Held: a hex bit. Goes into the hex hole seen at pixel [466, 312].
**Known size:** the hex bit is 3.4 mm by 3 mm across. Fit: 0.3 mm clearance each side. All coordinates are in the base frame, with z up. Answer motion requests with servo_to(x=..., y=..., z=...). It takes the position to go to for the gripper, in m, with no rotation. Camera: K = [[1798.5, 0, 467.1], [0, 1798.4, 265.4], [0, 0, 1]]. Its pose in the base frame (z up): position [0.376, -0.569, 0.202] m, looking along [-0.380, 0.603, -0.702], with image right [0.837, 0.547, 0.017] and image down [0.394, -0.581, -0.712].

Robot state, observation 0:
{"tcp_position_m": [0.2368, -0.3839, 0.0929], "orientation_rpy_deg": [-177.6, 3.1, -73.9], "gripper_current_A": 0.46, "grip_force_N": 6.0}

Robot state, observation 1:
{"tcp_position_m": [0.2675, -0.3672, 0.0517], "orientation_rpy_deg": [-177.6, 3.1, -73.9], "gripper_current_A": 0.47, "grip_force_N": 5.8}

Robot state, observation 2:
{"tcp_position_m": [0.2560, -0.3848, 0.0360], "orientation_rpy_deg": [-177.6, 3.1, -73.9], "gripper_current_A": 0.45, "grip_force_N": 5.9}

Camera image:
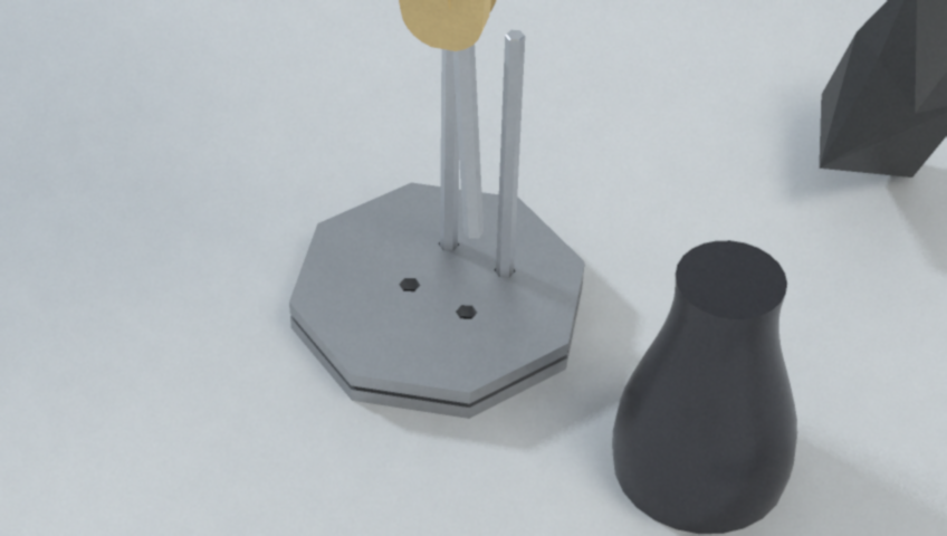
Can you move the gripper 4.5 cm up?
servo_to(x=0.2560, y=-0.3848, z=0.0810)
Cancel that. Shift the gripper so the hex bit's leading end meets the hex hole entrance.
servo_to(x=0.2501, y=-0.3771, z=0.0065)
